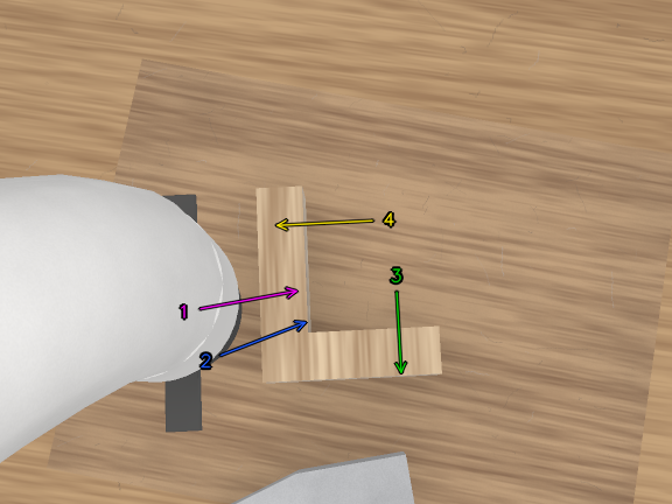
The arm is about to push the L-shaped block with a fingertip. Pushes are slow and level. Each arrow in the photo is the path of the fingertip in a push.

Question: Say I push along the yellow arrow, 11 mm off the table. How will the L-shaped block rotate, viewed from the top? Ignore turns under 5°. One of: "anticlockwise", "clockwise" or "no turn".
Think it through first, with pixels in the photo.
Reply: The push goes from (372, 220) to (277, 225).
In the photo, it goes mostly left.
The center of mass is at (320, 313).
The push's line passes above the center of mass.
Pushing left, above the center of mass, turns it counterclockwise.
Answer: anticlockwise
